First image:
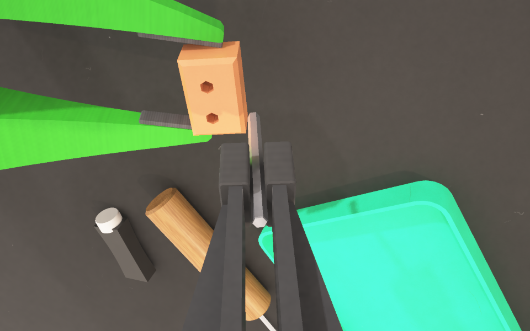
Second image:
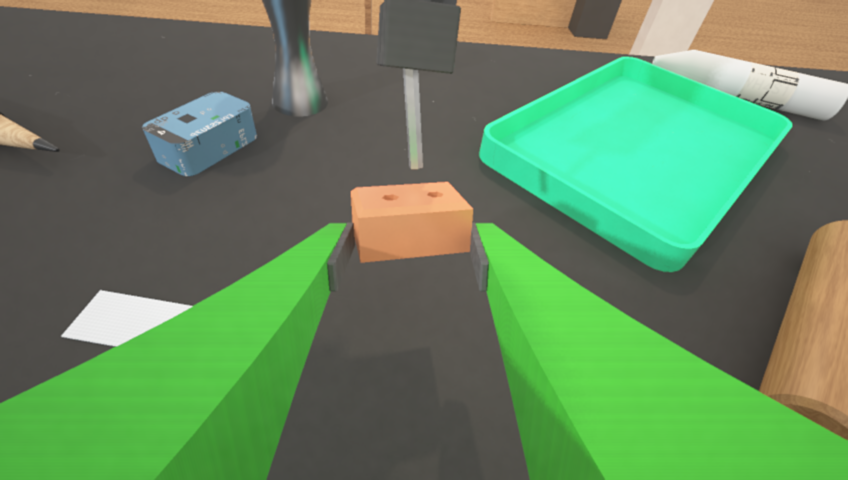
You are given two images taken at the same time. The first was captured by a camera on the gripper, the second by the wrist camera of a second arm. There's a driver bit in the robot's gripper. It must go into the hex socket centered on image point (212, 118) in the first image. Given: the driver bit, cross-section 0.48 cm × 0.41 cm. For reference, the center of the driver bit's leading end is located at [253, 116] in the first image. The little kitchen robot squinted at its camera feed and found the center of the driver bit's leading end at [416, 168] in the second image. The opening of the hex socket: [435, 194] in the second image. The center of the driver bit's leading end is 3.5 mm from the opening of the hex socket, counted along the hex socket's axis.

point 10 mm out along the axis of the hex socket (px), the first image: [209, 132]
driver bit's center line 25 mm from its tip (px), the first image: [255, 152]
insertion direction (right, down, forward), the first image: [0.03, -0.65, 0.76]
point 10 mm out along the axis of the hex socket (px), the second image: [436, 163]
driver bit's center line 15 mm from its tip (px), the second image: [413, 123]
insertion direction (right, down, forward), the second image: [-0.02, 0.90, 0.43]
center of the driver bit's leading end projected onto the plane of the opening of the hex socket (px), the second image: [416, 178]
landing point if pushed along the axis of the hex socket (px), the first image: [254, 111]

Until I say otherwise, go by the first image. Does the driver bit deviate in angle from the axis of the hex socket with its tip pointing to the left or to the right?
left

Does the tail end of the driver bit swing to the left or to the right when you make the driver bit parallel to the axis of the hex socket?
left

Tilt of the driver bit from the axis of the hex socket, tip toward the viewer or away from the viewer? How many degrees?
away, 4°

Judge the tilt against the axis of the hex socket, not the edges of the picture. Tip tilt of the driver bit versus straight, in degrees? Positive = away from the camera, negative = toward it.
+4°

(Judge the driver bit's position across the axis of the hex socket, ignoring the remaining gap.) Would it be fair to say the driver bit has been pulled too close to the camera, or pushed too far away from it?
pulled

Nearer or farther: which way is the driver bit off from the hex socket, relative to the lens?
Nearer
